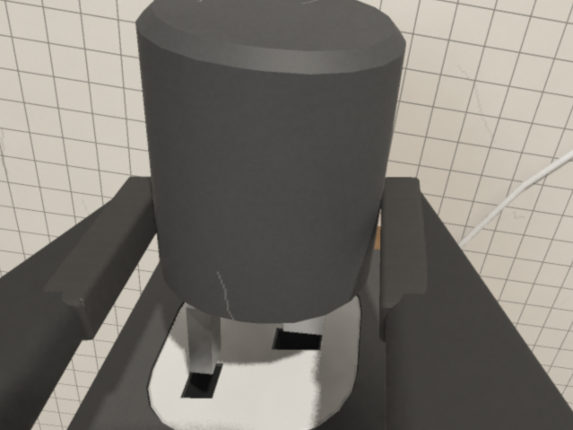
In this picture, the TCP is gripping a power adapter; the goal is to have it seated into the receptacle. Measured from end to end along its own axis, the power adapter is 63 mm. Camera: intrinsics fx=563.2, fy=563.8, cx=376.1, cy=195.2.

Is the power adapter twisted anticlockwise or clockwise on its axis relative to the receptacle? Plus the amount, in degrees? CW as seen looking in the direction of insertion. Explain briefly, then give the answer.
Across its tip, its midline runs from (210, 317) to (323, 329)
Matched to the receptacle, that would run from (211, 317) to (323, 329)
So it's rolled about 1° anticlockwise
Answer: anticlockwise, 1°

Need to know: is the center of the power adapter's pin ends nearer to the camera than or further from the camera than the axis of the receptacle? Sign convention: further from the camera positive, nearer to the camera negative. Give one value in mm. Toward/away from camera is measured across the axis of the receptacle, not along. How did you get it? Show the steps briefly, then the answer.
Tip at (267, 323), receptacle at (262, 338)
Gap along the axis ≈ 5.0 mm
Pushed straight in, it lands at (270, 340)
Its miss has a component of 4.1 px nearer to the camera
Scale that way ≈ 3.5 px/mm
Offset = 4.1 / 3.5 = 1.2 mm
Answer: -1.2
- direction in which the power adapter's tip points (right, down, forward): [-0.13, 0.84, 0.53]
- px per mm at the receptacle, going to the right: 4.9
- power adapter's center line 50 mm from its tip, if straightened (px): (232, 93)
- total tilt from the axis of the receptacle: 8°
